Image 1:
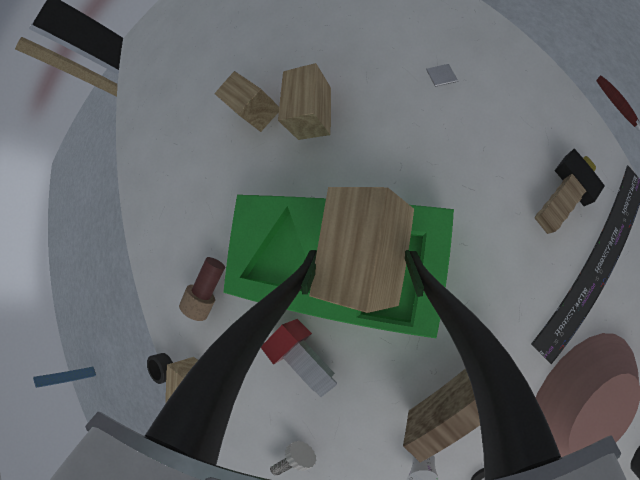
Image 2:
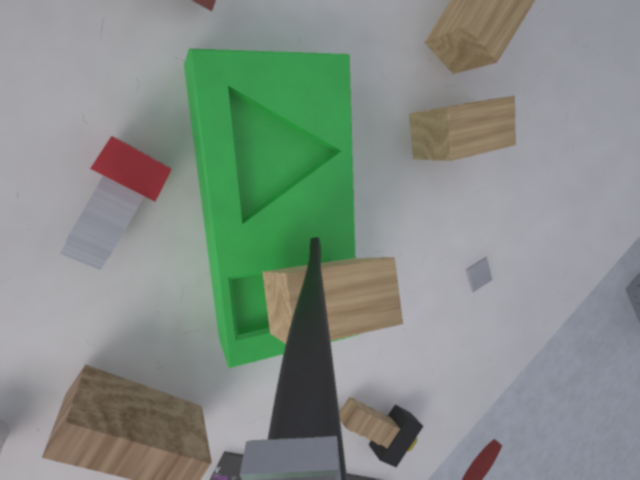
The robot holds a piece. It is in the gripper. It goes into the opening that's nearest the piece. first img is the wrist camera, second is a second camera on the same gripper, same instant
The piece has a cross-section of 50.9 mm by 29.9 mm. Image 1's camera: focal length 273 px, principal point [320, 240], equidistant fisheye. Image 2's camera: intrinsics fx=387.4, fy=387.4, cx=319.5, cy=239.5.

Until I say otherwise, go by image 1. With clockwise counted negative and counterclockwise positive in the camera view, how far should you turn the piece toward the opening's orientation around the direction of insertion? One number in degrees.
+2°
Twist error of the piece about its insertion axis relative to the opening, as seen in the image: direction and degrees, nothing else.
clockwise 2°
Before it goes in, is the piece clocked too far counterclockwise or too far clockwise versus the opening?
clockwise
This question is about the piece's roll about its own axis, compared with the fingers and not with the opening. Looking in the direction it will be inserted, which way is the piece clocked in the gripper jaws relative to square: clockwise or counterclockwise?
Clockwise
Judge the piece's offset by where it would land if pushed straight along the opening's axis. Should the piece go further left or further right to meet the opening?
right
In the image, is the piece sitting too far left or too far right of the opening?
Left
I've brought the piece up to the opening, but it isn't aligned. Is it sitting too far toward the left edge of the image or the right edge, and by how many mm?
The left edge, 4 mm
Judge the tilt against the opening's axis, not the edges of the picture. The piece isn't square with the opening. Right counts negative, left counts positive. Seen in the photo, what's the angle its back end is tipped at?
15°
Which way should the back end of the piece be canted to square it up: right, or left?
It should be canted right.
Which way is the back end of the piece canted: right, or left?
It's canted left.
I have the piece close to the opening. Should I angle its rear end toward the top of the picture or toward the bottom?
Bottom
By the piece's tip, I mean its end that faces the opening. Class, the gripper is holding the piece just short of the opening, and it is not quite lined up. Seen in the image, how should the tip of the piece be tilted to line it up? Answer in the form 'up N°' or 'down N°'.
up 3°
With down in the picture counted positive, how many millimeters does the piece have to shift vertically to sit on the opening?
13 mm
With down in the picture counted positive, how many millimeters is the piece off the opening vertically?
-13 mm
